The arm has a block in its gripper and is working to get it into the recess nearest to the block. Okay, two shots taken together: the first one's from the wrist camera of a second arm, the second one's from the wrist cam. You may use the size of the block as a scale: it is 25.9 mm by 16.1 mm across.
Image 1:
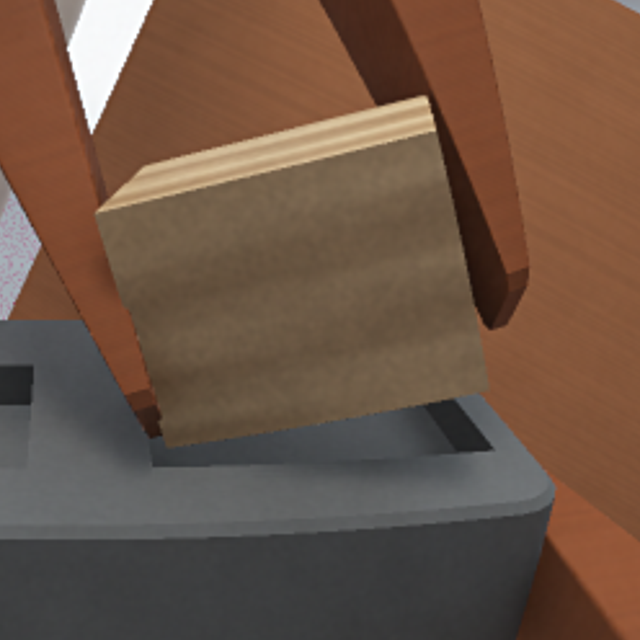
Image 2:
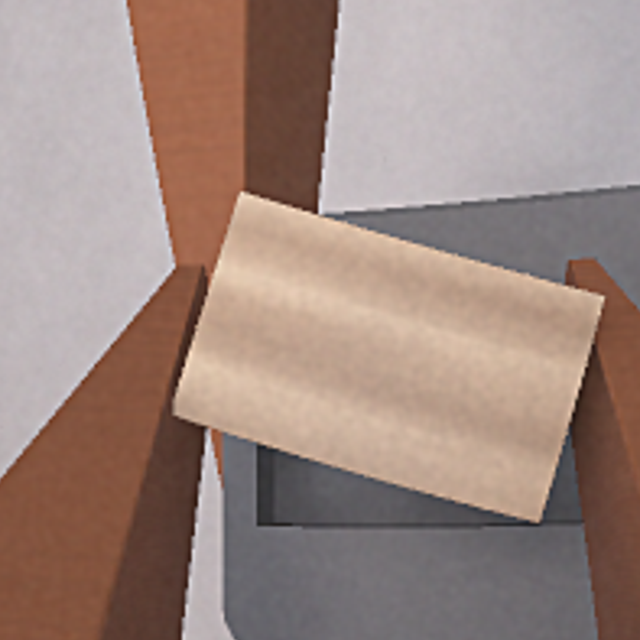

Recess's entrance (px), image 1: (305, 407)
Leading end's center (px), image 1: (331, 379)
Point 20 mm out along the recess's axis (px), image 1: (324, 193)
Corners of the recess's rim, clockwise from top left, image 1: (136, 365), (421, 357), (495, 450), (152, 467)
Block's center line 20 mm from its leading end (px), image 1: (272, 151)
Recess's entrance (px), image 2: (413, 415)
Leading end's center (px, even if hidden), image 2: (388, 355)
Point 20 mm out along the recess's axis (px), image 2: (334, 409)
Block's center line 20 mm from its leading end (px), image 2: (388, 359)
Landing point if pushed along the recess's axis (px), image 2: (406, 359)
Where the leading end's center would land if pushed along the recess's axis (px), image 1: (325, 433)

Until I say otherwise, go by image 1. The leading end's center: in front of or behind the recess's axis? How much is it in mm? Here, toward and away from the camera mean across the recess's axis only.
In front, 4.6 mm

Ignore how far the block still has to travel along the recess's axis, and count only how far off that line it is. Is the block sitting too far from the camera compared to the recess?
No

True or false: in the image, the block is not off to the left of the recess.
True

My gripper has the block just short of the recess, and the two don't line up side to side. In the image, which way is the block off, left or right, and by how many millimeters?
Right, 2.0 mm

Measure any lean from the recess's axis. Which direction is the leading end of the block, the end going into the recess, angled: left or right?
right

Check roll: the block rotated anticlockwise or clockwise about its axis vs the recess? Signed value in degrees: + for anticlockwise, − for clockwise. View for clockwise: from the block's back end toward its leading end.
-18

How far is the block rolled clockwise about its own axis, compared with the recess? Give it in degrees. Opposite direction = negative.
18

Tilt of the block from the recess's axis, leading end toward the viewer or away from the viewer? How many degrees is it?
0 deg

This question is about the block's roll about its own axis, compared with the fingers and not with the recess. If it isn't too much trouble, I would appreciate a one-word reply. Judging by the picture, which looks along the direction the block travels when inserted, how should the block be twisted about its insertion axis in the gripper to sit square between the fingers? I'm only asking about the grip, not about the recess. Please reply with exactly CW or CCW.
CCW

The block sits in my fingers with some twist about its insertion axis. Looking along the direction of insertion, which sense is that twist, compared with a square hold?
Clockwise
